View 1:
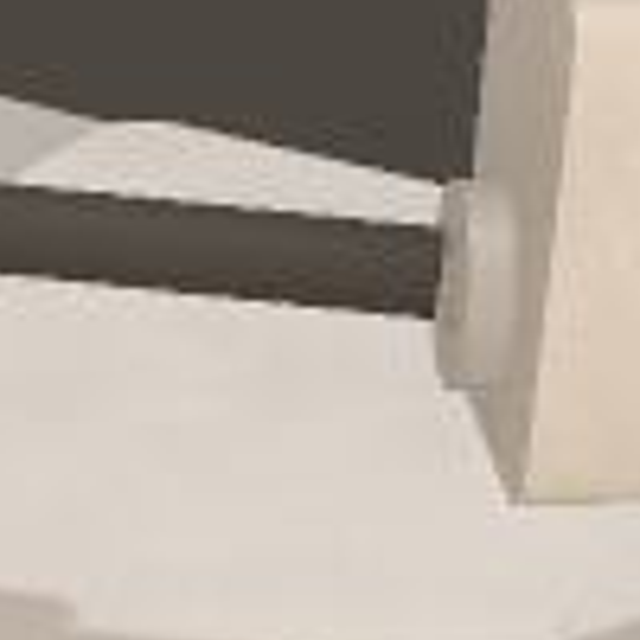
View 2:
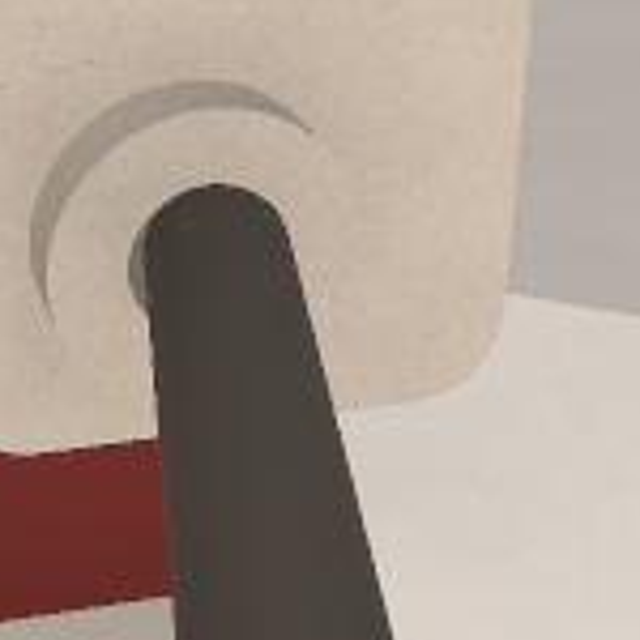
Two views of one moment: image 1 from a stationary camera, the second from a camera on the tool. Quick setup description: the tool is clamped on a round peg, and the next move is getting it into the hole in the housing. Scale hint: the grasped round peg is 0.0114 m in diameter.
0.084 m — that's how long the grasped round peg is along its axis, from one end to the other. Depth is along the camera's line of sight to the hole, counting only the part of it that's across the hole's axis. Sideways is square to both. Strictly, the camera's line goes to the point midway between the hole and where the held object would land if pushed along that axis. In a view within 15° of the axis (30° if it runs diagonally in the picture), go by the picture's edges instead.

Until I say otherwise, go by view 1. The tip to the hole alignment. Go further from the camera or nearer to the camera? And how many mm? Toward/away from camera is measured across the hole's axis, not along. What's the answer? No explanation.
Further, 1 mm
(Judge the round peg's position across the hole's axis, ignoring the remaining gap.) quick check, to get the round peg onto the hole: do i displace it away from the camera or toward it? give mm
away from the camera, 1 mm
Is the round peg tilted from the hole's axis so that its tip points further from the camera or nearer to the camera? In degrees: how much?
Nearer, 13°
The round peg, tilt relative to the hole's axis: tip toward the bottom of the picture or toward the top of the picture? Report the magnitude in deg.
Down, 6°
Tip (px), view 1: (438, 273)
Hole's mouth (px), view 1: (449, 284)
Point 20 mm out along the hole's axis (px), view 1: (291, 286)
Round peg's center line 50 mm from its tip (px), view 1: (45, 233)
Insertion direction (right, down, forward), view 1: [1.00, -0.02, 0.05]
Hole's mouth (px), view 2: (206, 260)
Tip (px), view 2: (216, 251)
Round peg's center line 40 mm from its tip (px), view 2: (272, 581)
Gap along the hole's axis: 2 mm
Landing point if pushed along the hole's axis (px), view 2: (210, 242)
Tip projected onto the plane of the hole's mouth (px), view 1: (451, 273)
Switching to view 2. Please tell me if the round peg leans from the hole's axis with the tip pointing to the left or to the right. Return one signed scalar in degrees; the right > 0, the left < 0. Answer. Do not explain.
12
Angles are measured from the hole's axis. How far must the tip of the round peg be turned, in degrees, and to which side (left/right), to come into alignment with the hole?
12 degrees, left
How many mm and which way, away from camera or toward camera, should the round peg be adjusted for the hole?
1 mm away from the camera.
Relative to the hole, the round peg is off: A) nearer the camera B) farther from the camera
A
